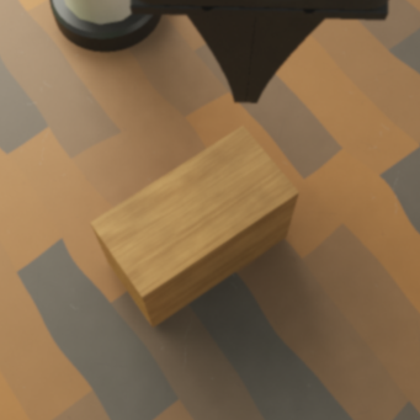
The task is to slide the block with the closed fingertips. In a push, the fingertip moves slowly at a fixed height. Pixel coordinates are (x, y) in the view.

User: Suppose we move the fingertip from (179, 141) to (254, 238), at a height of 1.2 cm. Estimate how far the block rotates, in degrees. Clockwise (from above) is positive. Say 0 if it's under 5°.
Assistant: 52
